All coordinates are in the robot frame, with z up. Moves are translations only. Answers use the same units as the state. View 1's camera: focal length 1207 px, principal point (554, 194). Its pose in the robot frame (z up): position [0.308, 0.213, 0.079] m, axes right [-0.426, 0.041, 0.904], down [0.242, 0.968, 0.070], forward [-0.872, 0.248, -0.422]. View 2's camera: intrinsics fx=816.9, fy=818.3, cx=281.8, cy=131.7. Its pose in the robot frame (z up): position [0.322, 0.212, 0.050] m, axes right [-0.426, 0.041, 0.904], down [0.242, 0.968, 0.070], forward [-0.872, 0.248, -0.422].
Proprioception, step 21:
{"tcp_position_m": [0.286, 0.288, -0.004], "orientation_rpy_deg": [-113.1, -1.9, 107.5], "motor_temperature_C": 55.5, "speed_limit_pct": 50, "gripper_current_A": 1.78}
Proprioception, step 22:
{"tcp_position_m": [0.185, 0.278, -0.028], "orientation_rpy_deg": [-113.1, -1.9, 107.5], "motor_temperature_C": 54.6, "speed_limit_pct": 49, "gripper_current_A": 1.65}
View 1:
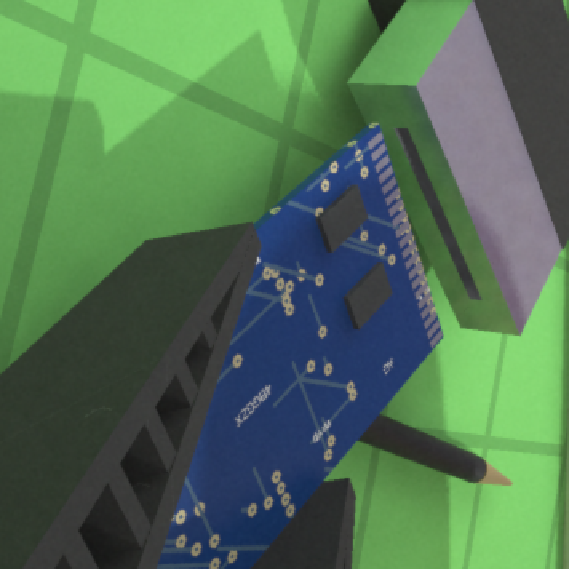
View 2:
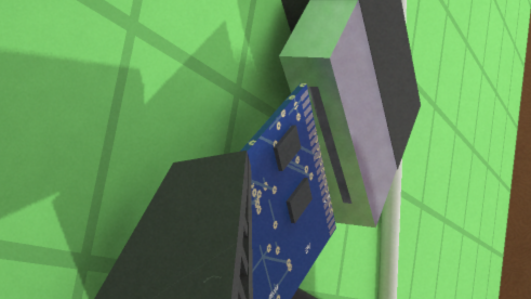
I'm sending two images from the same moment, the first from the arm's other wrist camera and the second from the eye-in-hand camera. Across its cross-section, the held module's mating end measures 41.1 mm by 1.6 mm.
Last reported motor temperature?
54.6 C

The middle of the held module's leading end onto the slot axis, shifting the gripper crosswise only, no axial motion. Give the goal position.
[0.181, 0.286, -0.031]

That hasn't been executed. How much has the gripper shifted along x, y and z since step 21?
[-0.101, -0.010, -0.024]
